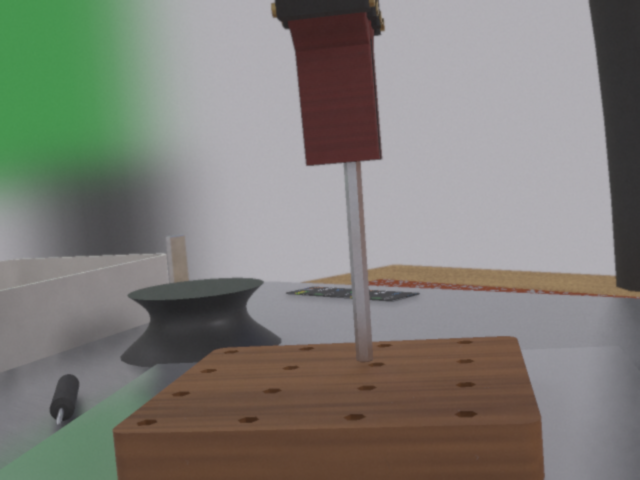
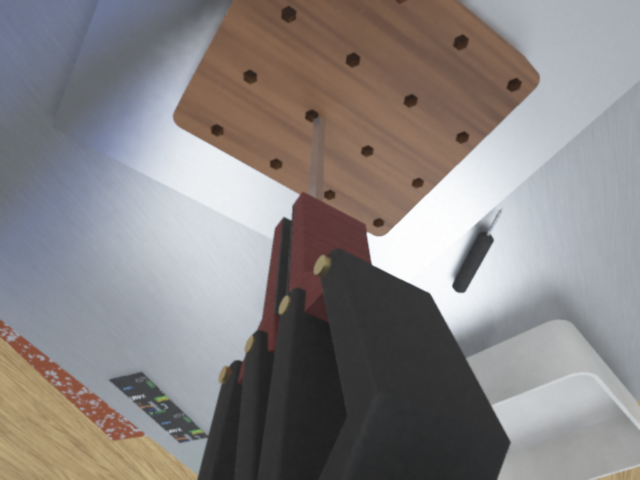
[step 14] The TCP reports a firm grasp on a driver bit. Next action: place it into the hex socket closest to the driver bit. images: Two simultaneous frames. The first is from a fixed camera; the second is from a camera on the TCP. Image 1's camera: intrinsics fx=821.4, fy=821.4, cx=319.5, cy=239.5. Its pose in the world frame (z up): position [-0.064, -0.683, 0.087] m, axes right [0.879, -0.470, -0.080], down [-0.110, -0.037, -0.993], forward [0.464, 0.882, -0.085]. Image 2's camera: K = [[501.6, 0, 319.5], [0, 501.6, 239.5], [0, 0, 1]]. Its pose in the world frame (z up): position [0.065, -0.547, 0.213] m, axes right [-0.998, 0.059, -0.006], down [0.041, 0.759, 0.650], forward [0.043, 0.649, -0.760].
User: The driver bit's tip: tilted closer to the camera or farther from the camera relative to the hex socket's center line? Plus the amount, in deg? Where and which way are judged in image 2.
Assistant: 0.6° closer
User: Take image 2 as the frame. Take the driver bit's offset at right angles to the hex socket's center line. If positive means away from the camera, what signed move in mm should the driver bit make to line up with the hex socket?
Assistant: -2.0 mm
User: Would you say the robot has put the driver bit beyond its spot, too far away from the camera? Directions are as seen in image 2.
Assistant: Yes
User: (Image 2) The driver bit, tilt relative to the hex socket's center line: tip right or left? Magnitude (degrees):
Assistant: 1.0° right
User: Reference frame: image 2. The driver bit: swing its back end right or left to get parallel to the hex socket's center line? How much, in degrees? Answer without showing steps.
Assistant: 1.0° right
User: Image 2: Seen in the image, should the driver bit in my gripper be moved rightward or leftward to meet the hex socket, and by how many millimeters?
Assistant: Leftward, 3.2 mm
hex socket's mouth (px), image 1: x=376, y=364
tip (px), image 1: x=364, y=360
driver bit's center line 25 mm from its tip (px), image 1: x=360, y=287
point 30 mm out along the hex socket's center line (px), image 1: x=369, y=276
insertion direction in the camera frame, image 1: [0.08, 0.99, 0.08]
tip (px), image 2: x=319, y=122
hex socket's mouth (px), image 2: x=311, y=116
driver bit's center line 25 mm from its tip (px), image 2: x=317, y=154
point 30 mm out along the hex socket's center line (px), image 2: x=310, y=153
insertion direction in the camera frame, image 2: [0.01, -0.65, 0.76]
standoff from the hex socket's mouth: 1.4 mm
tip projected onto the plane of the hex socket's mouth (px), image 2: x=319, y=120
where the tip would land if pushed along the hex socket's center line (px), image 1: x=365, y=365
